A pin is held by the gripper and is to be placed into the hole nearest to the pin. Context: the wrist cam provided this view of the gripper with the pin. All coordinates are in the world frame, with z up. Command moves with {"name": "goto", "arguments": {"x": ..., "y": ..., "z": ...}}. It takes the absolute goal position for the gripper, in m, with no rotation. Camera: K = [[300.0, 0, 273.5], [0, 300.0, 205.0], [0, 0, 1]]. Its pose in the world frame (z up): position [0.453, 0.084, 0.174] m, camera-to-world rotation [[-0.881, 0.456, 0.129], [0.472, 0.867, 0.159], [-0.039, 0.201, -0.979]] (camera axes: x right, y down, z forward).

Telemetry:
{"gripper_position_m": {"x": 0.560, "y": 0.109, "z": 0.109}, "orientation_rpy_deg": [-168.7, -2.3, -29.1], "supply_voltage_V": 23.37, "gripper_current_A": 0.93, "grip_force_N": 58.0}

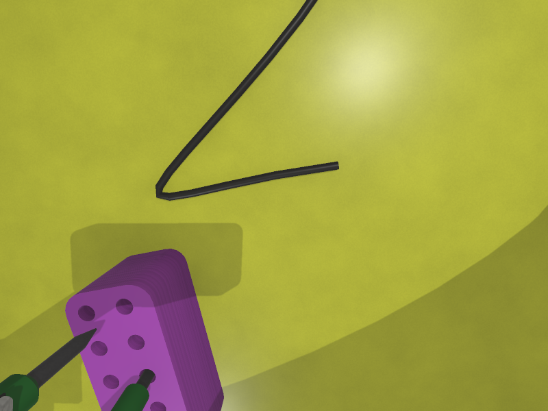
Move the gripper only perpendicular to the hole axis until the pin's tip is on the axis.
{"name": "goto", "arguments": {"x": 0.559, "y": 0.111, "z": 0.109}}
